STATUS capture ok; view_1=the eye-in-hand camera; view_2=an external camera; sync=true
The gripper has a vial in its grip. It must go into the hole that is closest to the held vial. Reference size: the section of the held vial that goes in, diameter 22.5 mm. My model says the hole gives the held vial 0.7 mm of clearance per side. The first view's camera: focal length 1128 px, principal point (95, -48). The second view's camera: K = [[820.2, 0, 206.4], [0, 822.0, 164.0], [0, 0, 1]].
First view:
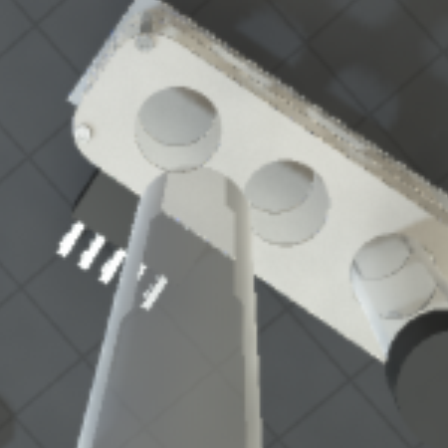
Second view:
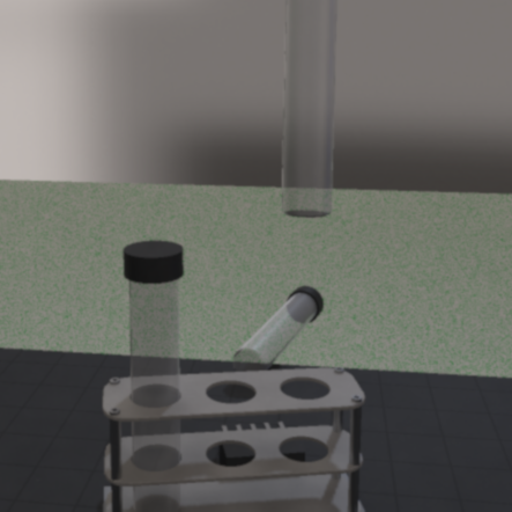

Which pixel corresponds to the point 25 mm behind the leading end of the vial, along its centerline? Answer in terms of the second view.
(307, 158)

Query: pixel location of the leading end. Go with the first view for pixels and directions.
(193, 219)

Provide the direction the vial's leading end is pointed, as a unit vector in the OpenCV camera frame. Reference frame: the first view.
[0.12, -0.11, 0.99]

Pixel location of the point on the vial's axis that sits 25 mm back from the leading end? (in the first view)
(188, 267)

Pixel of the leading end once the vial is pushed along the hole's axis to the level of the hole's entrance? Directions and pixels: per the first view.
(186, 127)

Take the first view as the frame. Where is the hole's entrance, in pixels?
(178, 129)

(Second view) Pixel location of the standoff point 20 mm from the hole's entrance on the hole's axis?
(305, 348)

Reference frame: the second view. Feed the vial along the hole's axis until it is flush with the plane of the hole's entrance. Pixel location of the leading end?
(302, 389)

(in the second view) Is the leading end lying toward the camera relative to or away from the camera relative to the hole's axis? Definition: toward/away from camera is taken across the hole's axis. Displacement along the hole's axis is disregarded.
Toward

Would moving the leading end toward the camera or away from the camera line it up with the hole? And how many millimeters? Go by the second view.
Away, 2.0 mm

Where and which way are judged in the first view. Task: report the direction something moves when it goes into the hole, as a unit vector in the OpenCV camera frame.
[0.06, -0.06, 1.00]

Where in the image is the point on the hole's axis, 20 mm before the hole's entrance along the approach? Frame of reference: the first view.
(178, 146)

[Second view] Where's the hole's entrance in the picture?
(304, 387)

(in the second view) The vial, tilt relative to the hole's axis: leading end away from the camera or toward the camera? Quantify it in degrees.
Toward, 4°

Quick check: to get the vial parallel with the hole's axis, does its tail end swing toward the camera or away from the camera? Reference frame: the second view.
Toward

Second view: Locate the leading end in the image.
(306, 213)
